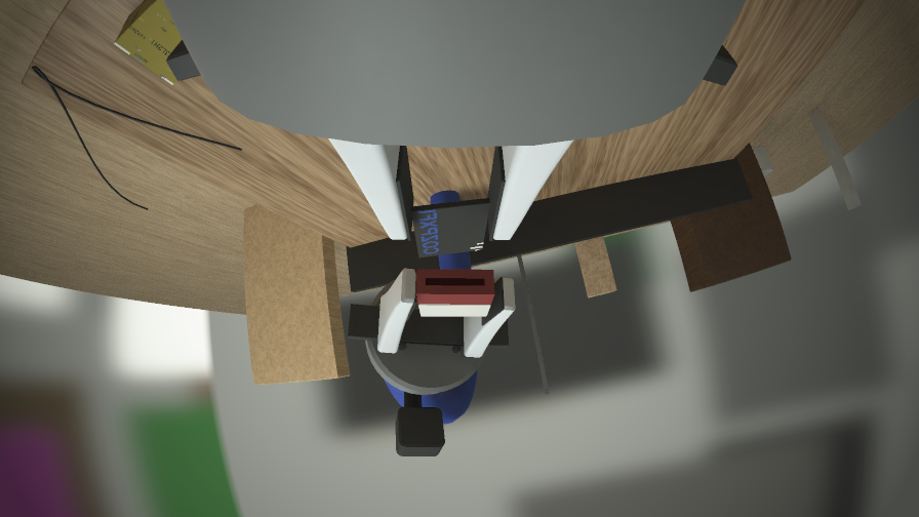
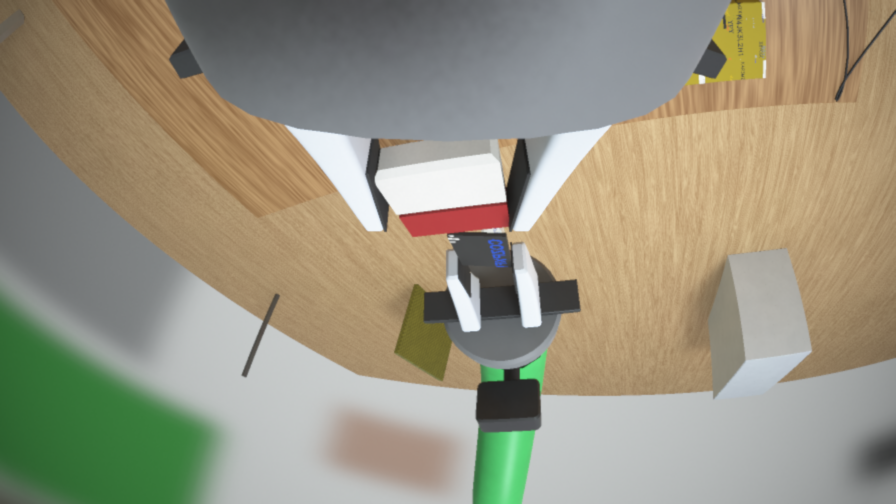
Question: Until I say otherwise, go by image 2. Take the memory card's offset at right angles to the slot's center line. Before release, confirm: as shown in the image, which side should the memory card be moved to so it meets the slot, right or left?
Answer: Left

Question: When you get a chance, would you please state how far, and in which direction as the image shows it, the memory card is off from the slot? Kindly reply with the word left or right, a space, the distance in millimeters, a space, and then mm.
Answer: right 3 mm

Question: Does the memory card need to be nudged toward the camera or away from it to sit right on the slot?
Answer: Toward it

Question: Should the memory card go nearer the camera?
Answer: Yes

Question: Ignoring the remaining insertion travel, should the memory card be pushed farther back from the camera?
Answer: No.
